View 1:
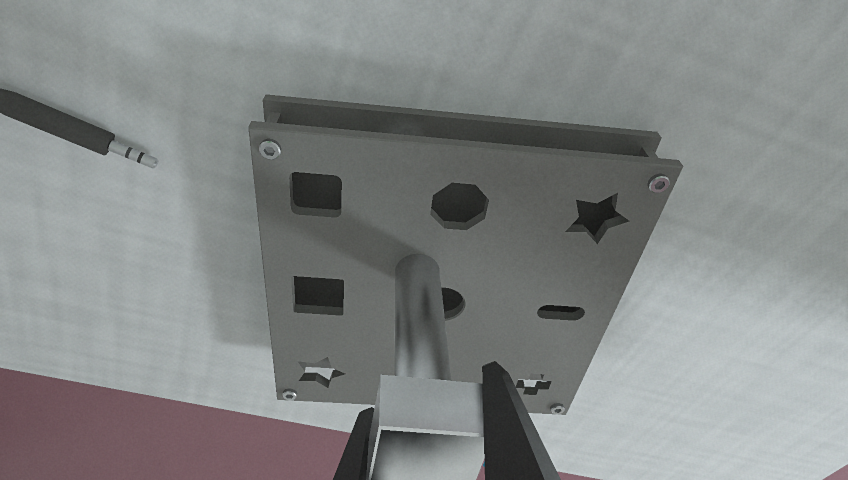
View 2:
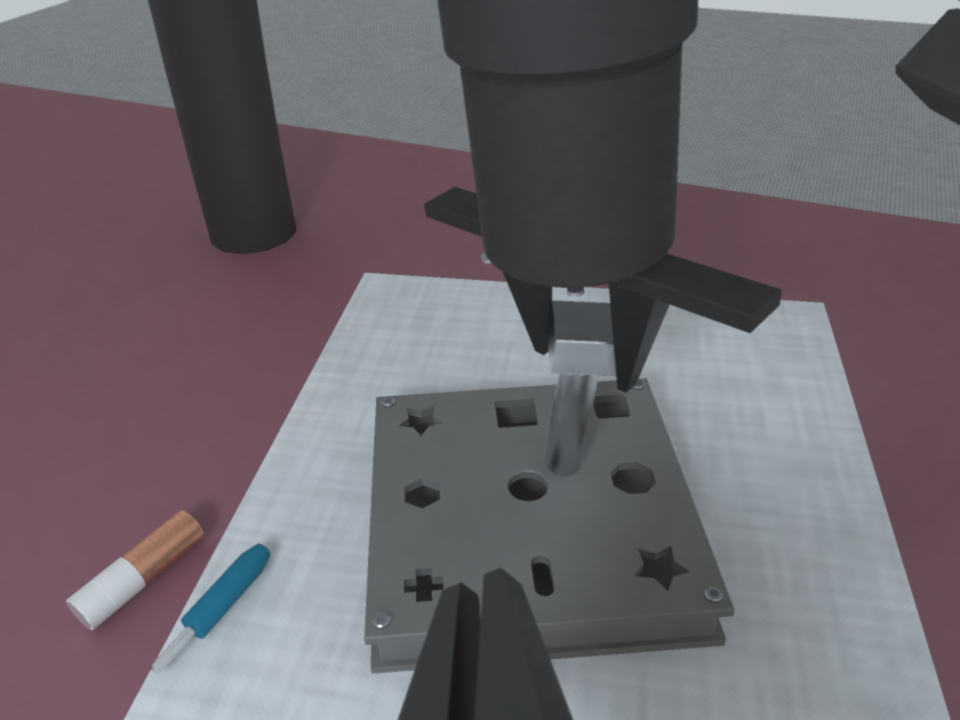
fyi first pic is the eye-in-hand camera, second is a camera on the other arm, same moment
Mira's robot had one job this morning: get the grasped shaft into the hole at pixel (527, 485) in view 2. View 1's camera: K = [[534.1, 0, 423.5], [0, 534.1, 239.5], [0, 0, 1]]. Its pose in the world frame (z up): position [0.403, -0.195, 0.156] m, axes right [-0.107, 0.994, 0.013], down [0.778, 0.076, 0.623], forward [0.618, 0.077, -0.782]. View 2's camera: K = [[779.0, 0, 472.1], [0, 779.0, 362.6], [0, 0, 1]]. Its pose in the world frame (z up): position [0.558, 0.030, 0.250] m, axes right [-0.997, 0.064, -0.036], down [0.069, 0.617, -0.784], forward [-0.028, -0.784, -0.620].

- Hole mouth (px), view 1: x=441, y=304
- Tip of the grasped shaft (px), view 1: x=417, y=271
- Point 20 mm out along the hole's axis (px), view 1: x=444, y=351
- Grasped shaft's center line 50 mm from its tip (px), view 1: x=423, y=396
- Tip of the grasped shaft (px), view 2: x=562, y=462
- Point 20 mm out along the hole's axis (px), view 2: x=528, y=447
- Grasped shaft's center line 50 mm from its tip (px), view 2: x=580, y=364
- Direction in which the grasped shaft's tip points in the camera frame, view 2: [-0.05, 0.77, 0.63]
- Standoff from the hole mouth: 1 mm
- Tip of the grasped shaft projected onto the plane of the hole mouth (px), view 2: x=562, y=464
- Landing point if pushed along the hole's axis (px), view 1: x=417, y=270
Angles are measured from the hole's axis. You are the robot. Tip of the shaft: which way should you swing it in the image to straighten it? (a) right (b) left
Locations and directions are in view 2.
a
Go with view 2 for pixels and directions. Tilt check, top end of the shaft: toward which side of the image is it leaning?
Right
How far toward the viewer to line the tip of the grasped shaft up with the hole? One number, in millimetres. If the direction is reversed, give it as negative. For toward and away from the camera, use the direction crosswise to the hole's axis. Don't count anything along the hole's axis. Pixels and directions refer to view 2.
+12
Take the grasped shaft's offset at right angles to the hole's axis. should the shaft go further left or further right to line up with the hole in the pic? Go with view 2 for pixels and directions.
further left
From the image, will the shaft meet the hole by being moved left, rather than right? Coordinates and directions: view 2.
Yes
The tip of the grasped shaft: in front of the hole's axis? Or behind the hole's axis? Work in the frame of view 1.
In front
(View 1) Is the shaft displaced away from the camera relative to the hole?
No
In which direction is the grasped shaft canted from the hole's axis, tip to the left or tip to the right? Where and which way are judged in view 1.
Left
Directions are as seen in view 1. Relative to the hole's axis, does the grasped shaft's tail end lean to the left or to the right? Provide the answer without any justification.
Right
